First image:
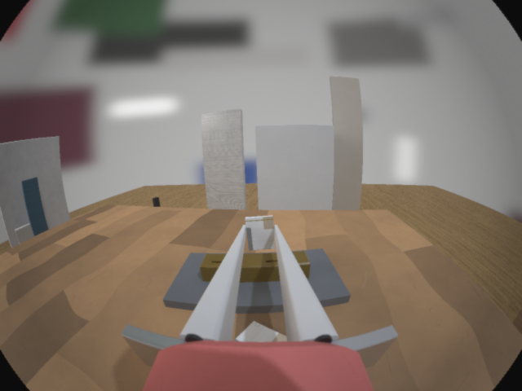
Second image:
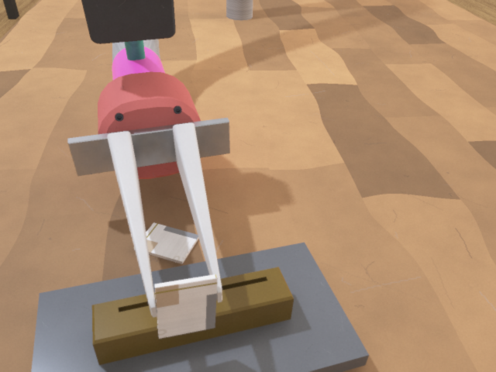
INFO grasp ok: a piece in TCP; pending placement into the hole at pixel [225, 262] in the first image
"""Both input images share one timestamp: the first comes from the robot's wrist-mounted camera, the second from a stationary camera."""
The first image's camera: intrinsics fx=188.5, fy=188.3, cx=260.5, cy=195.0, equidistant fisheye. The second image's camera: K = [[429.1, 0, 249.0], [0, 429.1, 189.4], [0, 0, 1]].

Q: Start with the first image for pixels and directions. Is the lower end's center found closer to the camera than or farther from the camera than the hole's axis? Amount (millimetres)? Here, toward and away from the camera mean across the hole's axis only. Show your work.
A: The first image: lower end at [261, 249], hole at [225, 262]
The second image: lower end at [187, 331], hole at [242, 283]
Let g be the gap along the axis, d the offset away from the first image's camera, and s the offset to the right in the first image
s ≈ 32.7 mm
In the first image it looks 7.2 mm out along the axis: 0.84 g + 0.54 d - 0.07 s = 7.2
In the second image it looks -21.0 mm out along the axis: 0.65 g - 0.69 d - 0.31 s = -21.0
Solving: g = 0.7 mm, d = 16.4 mm
So: Farther, 16.4 mm

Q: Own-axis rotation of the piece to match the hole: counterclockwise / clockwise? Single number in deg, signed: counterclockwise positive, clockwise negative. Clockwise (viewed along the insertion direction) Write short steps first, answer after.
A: Across its lower end, its midline runs from [248, 249] to [275, 248]
Matched to the hole, that would run from [248, 250] to [275, 248]
So it's rolled about 1° clockwise
So: 1

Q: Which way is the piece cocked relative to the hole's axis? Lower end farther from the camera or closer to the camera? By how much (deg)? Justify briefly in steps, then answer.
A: If it were straight, the piece would be seen about 60° from end-on
It's seen about 60° from end-on
Its back end leans 60 - 60 = 0°
So: 0°
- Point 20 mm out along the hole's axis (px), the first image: [222, 241]
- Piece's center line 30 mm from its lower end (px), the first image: [259, 218]
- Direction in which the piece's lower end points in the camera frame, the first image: [0.08, 0.97, 0.24]
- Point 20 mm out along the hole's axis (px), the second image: [244, 254]
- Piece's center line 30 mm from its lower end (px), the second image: [186, 284]
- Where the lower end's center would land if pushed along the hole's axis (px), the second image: [187, 332]
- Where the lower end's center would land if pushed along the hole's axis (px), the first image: [261, 249]

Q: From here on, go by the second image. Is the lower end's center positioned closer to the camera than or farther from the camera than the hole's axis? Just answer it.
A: Closer

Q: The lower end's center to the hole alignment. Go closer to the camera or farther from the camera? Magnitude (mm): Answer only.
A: Farther, 26.0 mm
